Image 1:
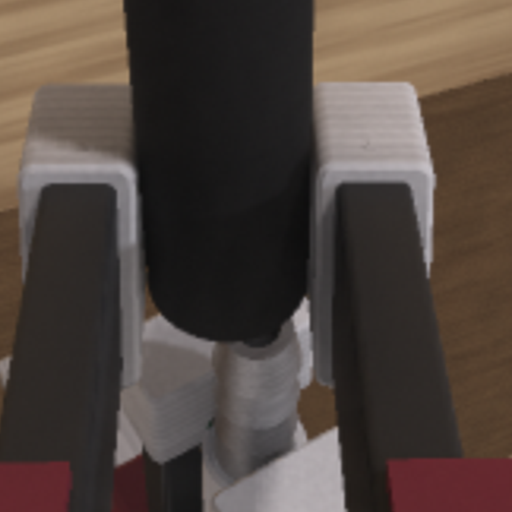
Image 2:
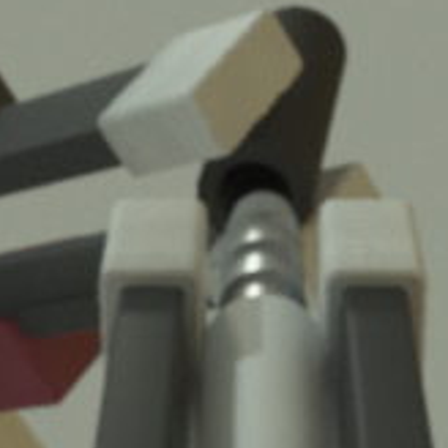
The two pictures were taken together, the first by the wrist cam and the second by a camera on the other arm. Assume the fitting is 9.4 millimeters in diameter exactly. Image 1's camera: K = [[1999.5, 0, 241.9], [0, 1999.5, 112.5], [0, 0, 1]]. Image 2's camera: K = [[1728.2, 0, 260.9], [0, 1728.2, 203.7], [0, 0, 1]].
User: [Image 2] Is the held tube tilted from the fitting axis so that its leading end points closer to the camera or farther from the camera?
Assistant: Farther

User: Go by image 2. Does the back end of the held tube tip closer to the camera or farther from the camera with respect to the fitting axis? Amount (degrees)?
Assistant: 3 degrees closer

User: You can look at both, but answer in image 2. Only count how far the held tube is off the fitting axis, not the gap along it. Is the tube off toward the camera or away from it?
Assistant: away
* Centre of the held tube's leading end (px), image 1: [228, 277]
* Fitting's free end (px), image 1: [257, 327]
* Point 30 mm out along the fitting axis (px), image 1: [261, 173]
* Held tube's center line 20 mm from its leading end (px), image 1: [223, 137]
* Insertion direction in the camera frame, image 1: [0.00, 0.54, 0.84]
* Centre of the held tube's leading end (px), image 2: [254, 196]
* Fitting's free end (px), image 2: [263, 221]
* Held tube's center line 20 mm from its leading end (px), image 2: [274, 130]
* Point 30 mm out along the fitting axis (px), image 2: [262, 126]
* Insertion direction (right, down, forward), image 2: [0.00, 0.41, -0.91]
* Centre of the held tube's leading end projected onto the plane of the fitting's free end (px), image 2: [253, 252]
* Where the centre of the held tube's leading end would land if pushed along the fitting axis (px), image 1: [228, 354]

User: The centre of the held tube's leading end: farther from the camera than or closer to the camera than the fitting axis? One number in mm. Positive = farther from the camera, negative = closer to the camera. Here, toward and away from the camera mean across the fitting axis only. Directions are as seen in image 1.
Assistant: -3

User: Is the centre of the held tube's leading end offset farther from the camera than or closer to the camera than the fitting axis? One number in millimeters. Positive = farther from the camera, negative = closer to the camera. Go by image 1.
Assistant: -3
